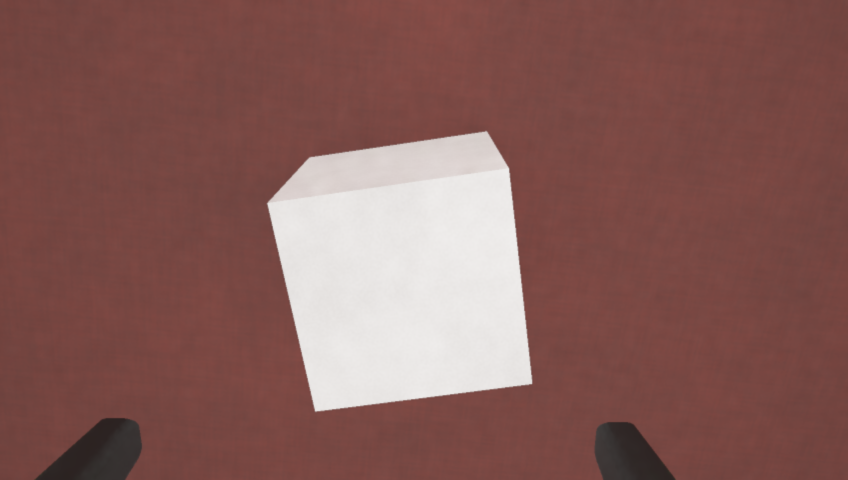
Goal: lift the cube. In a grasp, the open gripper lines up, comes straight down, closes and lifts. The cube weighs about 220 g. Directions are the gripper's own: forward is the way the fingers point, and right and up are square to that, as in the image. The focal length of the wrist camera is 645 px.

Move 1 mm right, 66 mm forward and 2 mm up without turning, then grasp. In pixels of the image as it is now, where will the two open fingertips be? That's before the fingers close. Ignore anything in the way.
(243, 285) and (537, 287)

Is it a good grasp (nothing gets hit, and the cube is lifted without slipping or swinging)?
Yes.

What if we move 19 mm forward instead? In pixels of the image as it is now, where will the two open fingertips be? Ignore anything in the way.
(179, 381) and (572, 384)
